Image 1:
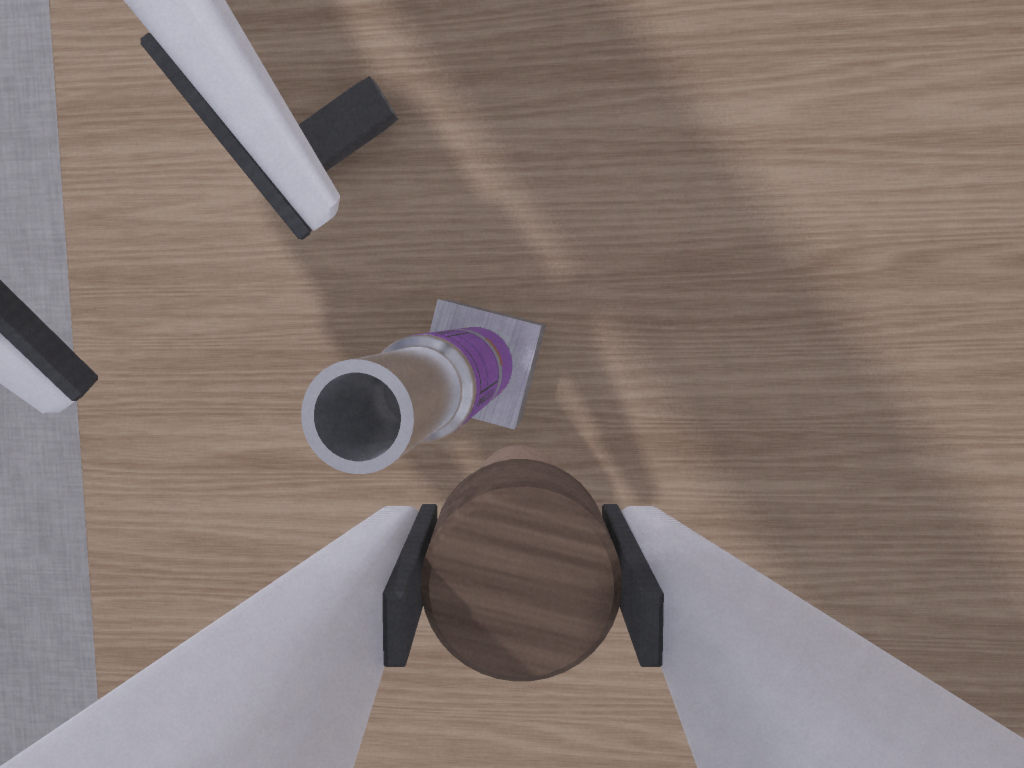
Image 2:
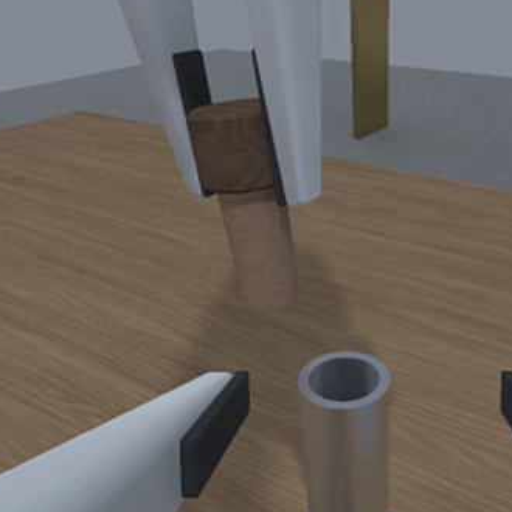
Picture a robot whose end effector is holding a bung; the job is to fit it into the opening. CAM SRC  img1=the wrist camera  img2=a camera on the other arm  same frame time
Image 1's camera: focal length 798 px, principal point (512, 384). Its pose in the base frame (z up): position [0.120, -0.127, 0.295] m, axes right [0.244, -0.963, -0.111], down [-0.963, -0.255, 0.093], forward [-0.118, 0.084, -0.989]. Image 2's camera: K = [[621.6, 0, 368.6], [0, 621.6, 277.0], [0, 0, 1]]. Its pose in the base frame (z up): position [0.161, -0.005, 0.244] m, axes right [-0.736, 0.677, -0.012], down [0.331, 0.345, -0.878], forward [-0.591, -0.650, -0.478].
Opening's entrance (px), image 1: (357, 417)
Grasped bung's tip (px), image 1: (518, 487)
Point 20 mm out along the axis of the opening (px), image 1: (317, 434)
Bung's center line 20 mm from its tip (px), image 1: (519, 520)
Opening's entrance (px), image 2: (344, 378)
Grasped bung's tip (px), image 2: (271, 295)
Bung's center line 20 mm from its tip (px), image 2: (257, 220)
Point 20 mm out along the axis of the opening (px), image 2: (341, 300)
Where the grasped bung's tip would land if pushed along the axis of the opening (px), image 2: (273, 319)
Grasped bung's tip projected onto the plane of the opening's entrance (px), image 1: (522, 478)

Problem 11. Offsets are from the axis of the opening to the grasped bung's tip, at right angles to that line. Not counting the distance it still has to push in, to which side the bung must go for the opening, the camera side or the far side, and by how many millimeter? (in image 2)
To the camera side, 27 mm.

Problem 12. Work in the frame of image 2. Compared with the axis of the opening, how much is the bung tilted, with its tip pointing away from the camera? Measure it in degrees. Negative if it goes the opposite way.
-5

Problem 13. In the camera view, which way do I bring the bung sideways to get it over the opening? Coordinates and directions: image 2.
To the right

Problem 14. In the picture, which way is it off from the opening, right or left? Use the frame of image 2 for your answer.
left

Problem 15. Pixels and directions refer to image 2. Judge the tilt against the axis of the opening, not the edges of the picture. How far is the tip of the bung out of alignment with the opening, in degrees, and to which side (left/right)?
4 degrees, right

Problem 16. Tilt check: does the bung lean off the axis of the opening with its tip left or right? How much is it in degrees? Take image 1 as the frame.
6° left

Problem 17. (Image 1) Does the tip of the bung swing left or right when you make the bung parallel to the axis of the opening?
Right
